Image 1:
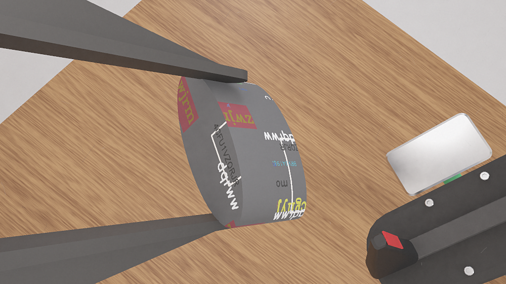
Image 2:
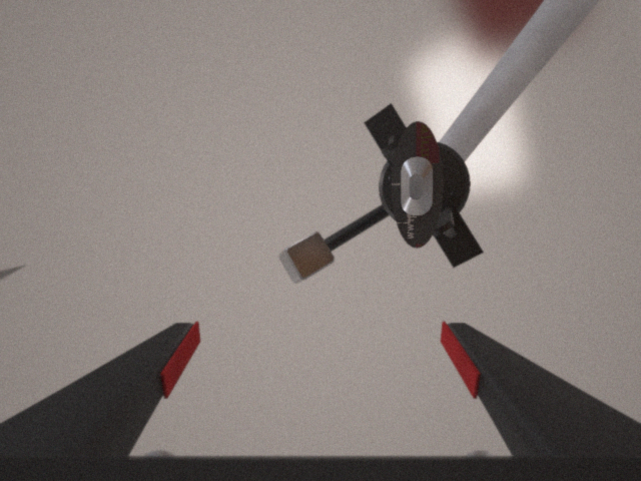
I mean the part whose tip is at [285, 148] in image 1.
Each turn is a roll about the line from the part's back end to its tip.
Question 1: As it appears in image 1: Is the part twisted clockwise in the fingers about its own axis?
No
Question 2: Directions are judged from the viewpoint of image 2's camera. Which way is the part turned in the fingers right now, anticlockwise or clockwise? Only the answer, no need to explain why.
Clockwise
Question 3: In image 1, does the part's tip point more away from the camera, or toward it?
Away
